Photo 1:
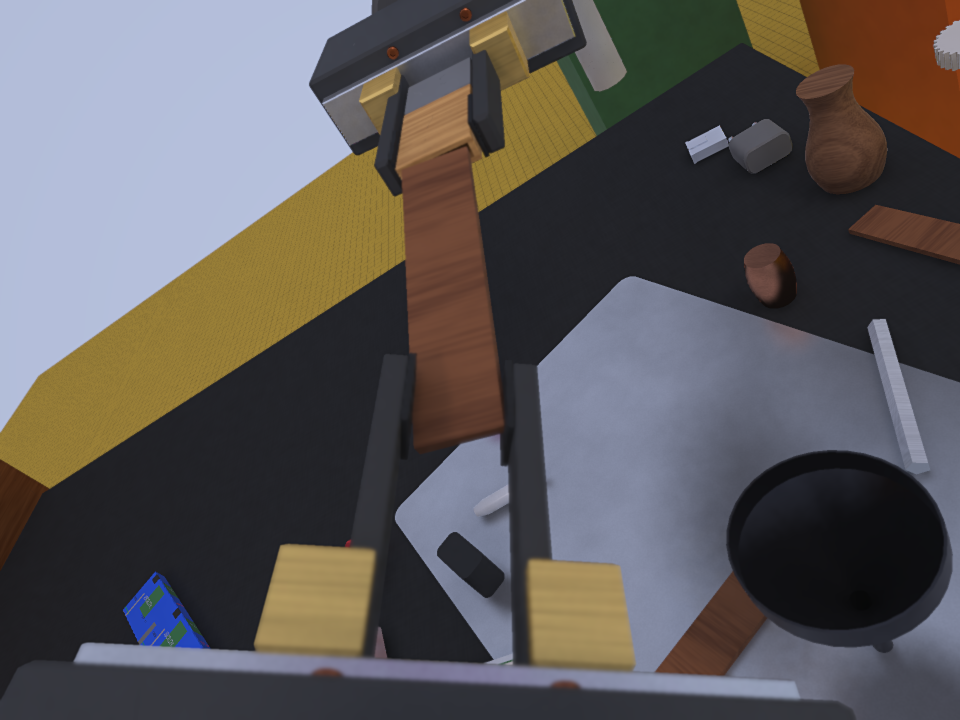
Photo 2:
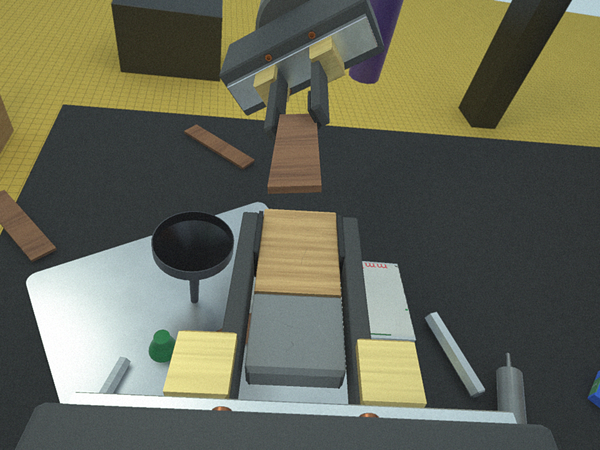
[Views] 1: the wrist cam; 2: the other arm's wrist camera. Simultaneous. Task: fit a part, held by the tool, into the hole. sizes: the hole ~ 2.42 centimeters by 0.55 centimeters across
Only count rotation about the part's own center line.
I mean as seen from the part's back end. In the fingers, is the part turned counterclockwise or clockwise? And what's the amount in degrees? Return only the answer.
counterclockwise, 24.4 deg
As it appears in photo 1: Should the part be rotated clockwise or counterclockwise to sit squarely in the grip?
clockwise
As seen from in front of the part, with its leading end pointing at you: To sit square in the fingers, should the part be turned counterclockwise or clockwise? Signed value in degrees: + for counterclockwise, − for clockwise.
+24.4
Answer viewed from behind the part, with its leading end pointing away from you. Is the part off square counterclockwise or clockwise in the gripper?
counterclockwise
